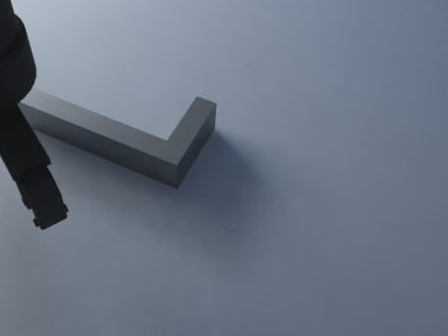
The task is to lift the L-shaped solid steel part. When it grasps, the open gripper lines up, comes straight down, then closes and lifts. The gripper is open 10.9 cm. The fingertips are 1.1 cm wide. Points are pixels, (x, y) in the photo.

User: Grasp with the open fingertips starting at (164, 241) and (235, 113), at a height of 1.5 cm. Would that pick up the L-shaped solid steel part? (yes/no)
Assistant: no
